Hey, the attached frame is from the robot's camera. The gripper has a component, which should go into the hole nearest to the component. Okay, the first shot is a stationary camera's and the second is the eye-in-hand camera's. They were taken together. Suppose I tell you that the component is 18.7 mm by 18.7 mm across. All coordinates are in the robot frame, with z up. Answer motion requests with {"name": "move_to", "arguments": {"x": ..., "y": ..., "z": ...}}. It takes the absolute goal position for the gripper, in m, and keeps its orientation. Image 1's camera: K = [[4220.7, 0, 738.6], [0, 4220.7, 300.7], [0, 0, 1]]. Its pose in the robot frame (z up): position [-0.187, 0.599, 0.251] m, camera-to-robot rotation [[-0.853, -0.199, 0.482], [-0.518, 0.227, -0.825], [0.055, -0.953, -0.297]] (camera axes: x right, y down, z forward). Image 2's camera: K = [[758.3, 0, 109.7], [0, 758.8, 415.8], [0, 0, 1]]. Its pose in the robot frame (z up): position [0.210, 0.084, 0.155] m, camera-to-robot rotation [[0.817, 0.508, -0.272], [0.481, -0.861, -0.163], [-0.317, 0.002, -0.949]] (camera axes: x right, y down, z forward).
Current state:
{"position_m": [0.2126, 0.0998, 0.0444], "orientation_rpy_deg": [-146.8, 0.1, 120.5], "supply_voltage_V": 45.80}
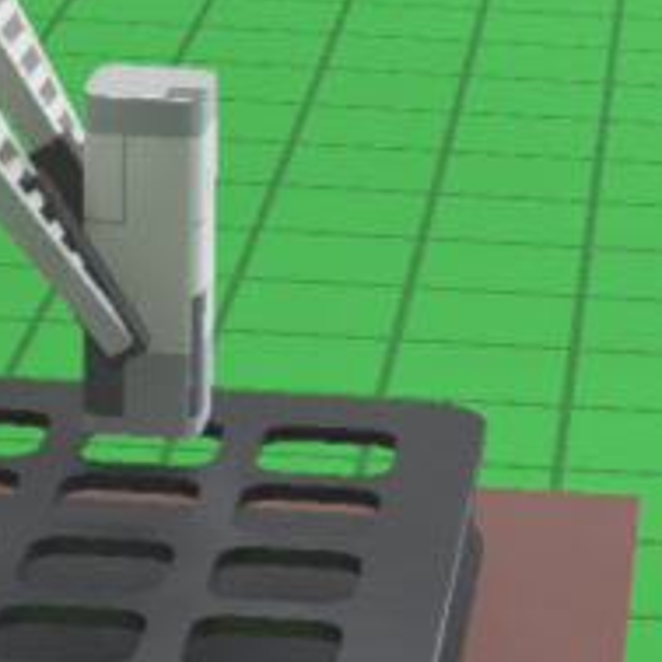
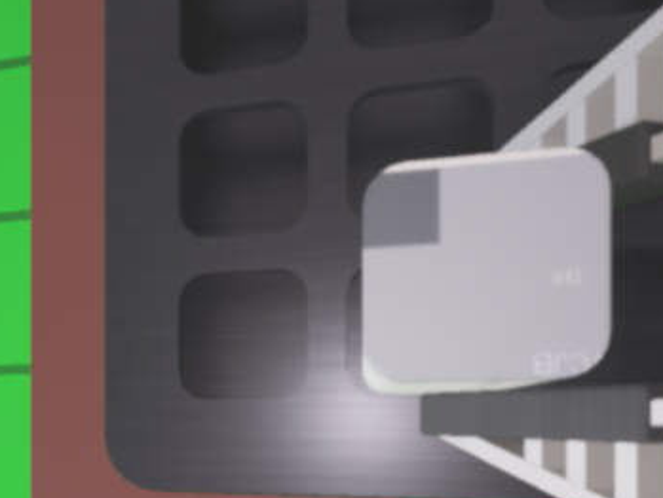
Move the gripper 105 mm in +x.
{"name": "move_to", "arguments": {"x": 0.3176, "y": 0.0998, "z": 0.0444}}
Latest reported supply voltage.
45.80 V
